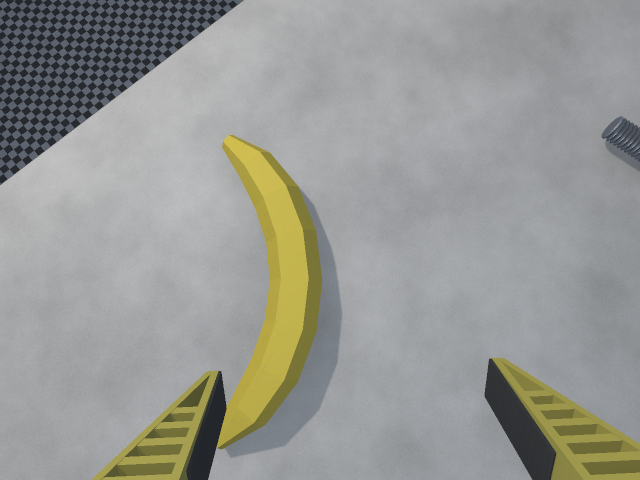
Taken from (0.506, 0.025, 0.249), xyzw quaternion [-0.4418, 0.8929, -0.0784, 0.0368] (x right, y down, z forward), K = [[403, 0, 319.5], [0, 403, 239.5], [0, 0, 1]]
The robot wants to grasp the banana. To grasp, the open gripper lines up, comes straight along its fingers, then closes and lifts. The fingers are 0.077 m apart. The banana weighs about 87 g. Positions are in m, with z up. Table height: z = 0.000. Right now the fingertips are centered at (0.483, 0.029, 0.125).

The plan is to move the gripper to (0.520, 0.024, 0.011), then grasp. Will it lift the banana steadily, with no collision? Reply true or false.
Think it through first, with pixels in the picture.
Open fingertips: (239, 293) and (370, 287)
Their height above the table: 0.011 m
Way in: clear.
The fingers overlap it by 0.022 m from their tips.
Width at the pads: 0.031 m
Once gripped, the pads press on it about 10° from head-on.
Weight: about 87 g
Center of mass: (277, 280)
The pads can hold that.
Answer: true

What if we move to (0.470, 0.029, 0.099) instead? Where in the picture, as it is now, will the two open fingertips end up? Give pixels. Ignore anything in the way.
(262, 405) and (480, 395)

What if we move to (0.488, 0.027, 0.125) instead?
(222, 369) and (482, 357)

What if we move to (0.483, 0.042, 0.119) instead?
(194, 412) and (447, 400)

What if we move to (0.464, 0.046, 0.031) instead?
(261, 404) and (411, 397)
